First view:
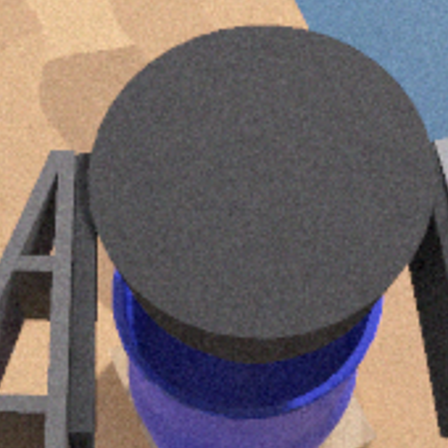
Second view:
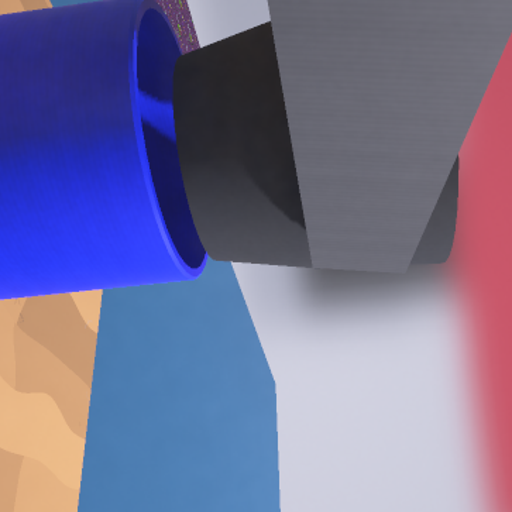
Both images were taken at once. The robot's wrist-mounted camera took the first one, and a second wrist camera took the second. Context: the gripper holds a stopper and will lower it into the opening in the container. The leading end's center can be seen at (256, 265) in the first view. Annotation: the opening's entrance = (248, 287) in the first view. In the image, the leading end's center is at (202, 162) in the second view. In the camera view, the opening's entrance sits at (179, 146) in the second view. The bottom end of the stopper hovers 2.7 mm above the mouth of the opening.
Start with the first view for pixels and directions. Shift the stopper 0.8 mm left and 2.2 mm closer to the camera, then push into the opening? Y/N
Yes. It's already straight, so go ahead.
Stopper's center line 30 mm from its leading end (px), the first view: (262, 169)
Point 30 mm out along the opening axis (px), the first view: (253, 196)
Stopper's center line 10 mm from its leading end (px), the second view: (276, 152)
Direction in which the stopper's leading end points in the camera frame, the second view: [-0.99, 0.11, 0.08]
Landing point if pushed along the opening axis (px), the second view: (182, 164)
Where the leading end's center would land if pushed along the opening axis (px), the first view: (255, 271)

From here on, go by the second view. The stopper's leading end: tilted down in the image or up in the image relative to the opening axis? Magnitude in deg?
Down, 1 degree
